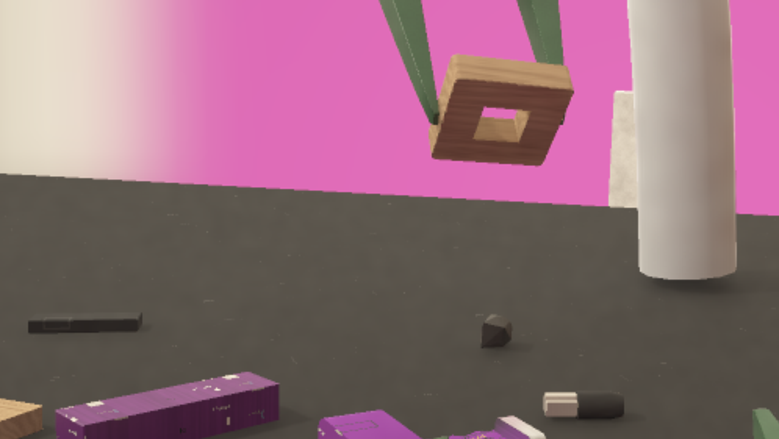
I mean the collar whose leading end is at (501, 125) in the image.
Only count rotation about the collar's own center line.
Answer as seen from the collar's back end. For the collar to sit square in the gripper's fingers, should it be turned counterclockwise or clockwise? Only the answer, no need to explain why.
clockwise

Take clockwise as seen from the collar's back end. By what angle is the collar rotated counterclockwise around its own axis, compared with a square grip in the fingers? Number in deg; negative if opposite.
6.6

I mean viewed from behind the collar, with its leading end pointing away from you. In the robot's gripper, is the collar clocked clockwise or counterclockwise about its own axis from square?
counterclockwise

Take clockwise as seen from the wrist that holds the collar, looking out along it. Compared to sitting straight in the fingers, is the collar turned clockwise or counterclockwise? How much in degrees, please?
counterclockwise, 6.6°
